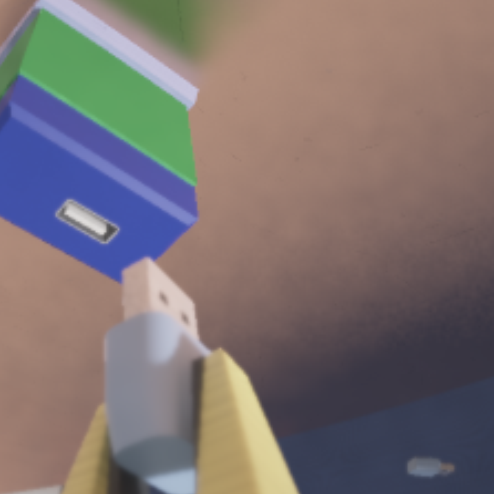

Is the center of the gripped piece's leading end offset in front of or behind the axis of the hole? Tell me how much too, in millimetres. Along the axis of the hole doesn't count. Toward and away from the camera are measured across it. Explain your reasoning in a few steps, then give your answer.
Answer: Tip at (158, 286), hole at (87, 222)
Gap along the axis ≈ 38.3 mm
Pushed straight in, it lands at (152, 147)
Its miss has a component of 77.0 px toward the viewer
Scale that way ≈ 4.11 px/mm
Offset = 77.0 / 4.11 = 18.7 mm
Answer: 18.7 mm in front
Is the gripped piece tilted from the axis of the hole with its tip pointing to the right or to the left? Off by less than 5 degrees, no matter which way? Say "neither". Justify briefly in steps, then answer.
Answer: Tip at (158, 286)
20 mm back along its center line: (168, 400)
If it were straight, that would be at (163, 397)
The difference has a component of 5.7 px to the right
At about 8.0 px/mm, that's 5.7 / 8.0 = 0.7 mm
Its tail end leans asin(0.7 / 20) = 2° that way, so its tip points to the left
Answer: neither
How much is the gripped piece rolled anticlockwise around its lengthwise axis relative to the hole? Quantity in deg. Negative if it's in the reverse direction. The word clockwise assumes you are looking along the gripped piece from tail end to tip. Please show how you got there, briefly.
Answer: Across its tip, its midline runs from (146, 293) to (171, 279)
Matched to the hole, that would run from (149, 295) to (168, 277)
So it's rolled about 16° clockwise
Answer: -16
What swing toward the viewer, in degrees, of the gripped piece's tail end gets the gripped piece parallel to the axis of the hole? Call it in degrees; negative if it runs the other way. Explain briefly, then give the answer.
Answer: Tip at (158, 286)
20 mm back along its center line: (168, 400)
If it were straight, that would be at (163, 397)
The difference has a component of 3.0 px away from the viewer
At about 4.76 px/mm, that's 3.0 / 4.76 = 0.6 mm
Its tail end leans asin(0.6 / 20) = 2° that way, so its tip points toward the viewer
Answer: 2
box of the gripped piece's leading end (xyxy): [121, 255, 193, 314]
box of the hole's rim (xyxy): [56, 200, 118, 242]
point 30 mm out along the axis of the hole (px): (79, 329)
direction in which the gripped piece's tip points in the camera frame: [-0.08, -0.68, 0.73]
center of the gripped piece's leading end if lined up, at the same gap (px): (76, 366)
